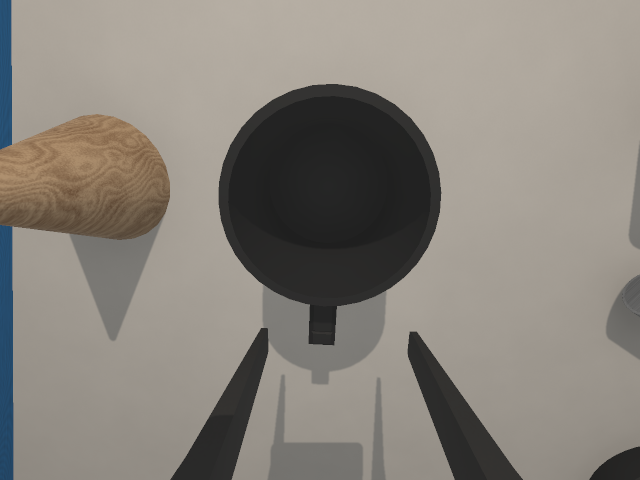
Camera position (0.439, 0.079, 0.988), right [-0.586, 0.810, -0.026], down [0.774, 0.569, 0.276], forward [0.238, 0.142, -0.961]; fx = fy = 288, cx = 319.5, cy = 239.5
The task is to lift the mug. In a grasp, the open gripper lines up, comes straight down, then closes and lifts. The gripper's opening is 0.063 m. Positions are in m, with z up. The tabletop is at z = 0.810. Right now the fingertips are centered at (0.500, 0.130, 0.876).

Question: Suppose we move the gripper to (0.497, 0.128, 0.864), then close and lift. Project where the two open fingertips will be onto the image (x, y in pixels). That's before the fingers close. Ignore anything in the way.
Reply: (273, 317) and (402, 320)

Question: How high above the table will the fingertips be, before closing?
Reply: 0.054 m

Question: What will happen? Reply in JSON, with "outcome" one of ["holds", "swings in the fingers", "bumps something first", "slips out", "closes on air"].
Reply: {"outcome": "holds"}

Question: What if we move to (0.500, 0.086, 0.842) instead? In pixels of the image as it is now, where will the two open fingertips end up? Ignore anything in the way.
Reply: (212, 257) and (328, 259)

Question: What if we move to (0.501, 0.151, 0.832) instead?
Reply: (310, 313) and (413, 315)

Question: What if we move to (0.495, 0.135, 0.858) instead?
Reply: (288, 315) and (412, 318)

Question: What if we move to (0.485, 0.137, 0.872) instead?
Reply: (301, 317) and (440, 320)

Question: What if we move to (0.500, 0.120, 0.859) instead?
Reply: (258, 308) and (384, 311)

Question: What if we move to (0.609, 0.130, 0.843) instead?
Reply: (187, 422) and (283, 425)

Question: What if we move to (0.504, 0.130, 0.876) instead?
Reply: (264, 343) and (403, 346)

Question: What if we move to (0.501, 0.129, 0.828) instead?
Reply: (282, 290) and (386, 292)
